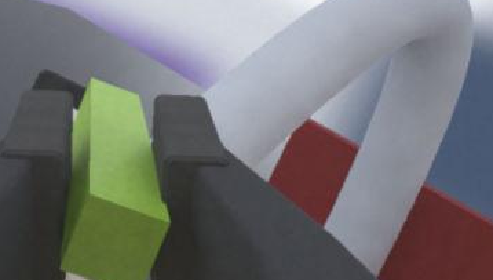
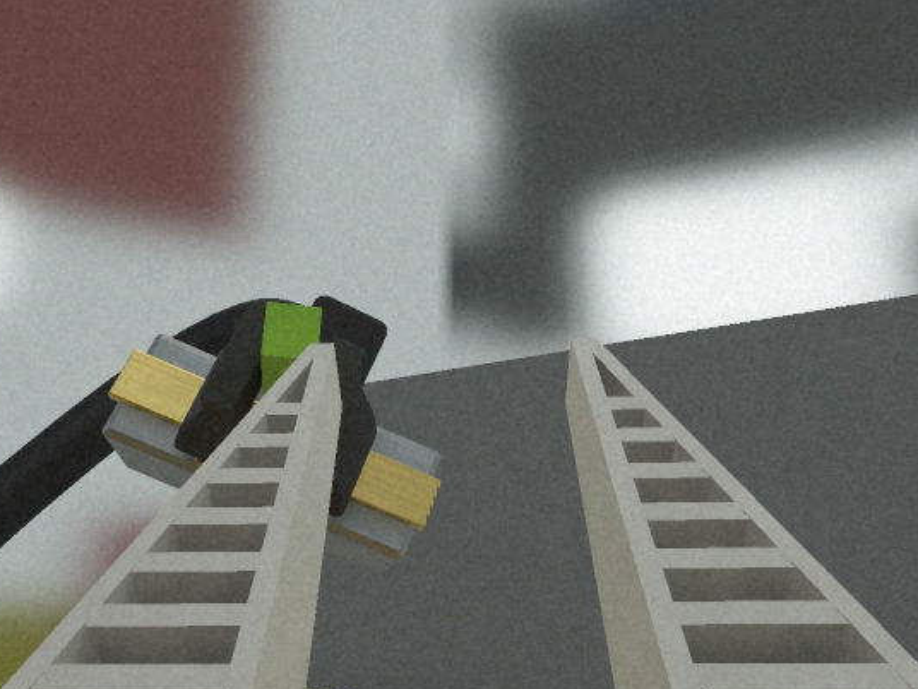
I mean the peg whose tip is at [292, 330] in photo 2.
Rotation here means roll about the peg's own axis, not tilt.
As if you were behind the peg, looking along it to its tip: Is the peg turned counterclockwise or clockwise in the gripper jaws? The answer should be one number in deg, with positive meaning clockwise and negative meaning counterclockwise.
19
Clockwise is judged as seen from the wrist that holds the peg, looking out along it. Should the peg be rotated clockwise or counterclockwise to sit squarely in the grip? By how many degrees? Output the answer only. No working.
counterclockwise, 19 degrees
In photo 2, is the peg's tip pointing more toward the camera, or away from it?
toward
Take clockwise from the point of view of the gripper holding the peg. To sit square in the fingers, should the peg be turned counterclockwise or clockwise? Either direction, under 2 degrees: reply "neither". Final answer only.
counterclockwise
